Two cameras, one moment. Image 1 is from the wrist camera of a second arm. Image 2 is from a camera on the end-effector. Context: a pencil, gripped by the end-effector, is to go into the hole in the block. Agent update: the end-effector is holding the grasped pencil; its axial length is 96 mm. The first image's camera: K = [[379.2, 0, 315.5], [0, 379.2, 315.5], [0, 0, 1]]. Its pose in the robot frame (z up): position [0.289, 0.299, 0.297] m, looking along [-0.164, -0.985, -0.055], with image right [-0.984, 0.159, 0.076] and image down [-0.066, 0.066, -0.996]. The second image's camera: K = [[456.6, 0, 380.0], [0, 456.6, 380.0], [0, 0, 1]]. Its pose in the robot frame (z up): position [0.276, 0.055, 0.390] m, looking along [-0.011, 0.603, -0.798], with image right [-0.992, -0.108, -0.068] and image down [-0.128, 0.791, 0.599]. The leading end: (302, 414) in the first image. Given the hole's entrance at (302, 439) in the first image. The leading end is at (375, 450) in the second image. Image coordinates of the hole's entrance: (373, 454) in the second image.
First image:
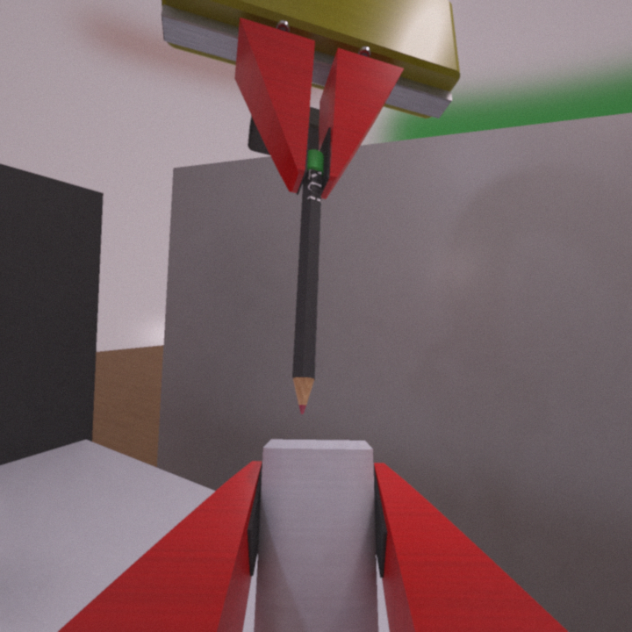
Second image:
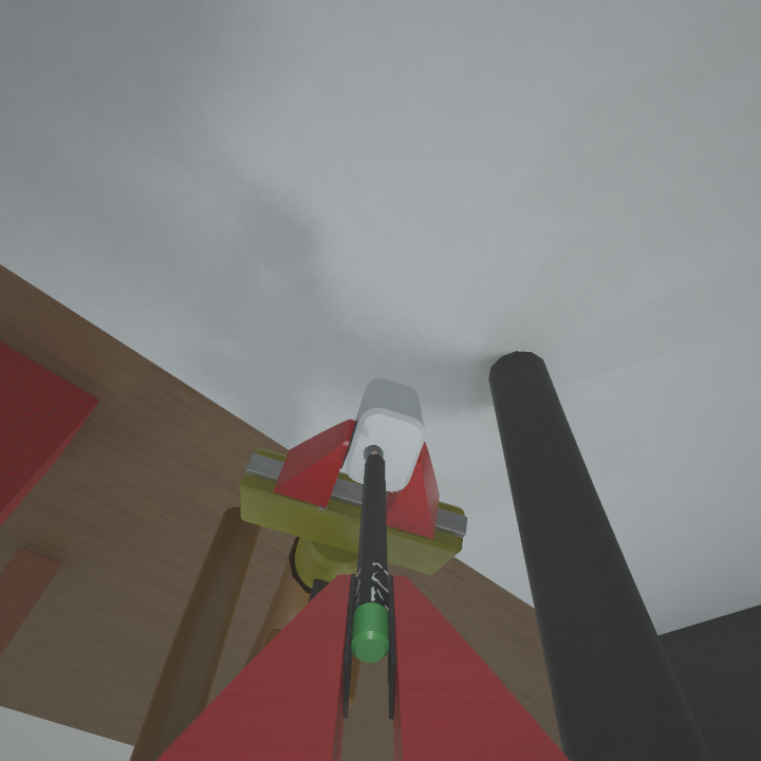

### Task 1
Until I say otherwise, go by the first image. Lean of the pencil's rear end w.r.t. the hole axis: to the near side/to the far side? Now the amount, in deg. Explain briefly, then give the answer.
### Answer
Leading end at (302, 414)
50 mm back along its center line: (308, 264)
If it were straight, that would be at (305, 263)
The difference has a component of 0.7 px to the far side
At about 1.29 px/mm, that's 0.7 / 1.29 = 0.5 mm
Its rear end leans asin(0.5 / 50) = 1° that way, so its leading end points to the near side
Answer: 1 degree to the far side
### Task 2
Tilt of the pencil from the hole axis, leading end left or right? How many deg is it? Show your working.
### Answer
Leading end at (302, 414)
50 mm back along its center line: (308, 264)
If it were straight, that would be at (305, 263)
The difference has a component of 3.3 px right
At about 2.92 px/mm, that's 3.3 / 2.92 = 1.1 mm
Its rear end leans asin(1.1 / 50) = 1° that way, so its leading end points left
Answer: 1 degree left
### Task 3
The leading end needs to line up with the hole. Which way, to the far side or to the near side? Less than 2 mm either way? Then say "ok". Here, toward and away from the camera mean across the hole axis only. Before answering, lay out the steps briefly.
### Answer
The first image: leading end at (302, 414), hole at (302, 439)
The second image: leading end at (375, 450), hole at (373, 454)
Let g be the gap along the axis, d the offset away from the first image's camera, and s the offset to the right in the first image
s ≈ -0.3 mm
In the first image it looks 7.4 mm out along the axis: 1.0 g = 7.4
In the second image it looks -1.5 mm out along the axis: 0.42 g - 0.89 d + 0.16 s = -1.5
Solving: g = 7.4 mm, d = 5.1 mm
Answer: near side
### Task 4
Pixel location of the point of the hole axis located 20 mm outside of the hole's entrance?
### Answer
(304, 369)
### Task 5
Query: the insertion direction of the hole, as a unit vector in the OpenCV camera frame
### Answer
[-0.01, 0.95, -0.31]
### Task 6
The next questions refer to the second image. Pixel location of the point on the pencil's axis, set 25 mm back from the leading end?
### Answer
(374, 480)
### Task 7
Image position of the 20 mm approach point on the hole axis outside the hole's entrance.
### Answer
(371, 477)
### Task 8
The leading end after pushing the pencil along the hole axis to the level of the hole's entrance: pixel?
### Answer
(375, 443)
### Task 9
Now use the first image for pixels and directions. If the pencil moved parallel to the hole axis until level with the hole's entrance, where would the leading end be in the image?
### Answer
(301, 439)
